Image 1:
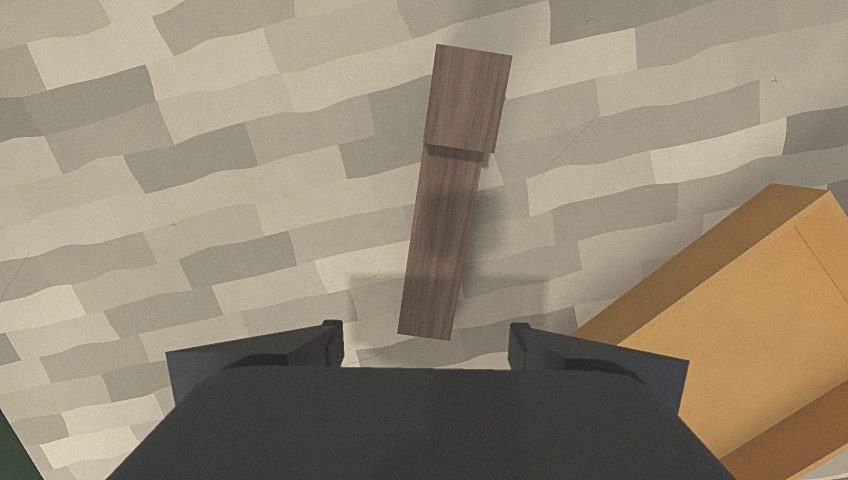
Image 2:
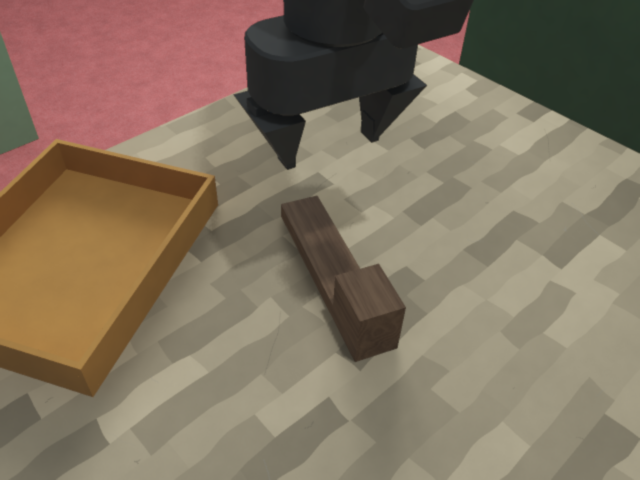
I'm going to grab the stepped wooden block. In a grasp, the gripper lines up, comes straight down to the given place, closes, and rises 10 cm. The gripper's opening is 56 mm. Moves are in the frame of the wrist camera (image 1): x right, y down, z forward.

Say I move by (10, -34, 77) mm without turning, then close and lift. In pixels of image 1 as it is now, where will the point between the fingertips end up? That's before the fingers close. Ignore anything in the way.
(443, 240)

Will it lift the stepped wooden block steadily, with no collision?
Yes.
